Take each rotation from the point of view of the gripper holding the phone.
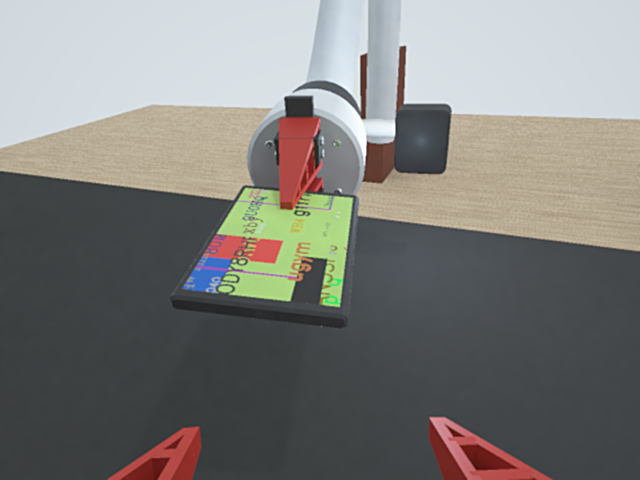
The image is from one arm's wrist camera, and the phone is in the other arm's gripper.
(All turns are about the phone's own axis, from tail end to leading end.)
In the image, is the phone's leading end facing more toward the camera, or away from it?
Toward
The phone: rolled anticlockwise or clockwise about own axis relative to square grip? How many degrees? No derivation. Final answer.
5° anticlockwise
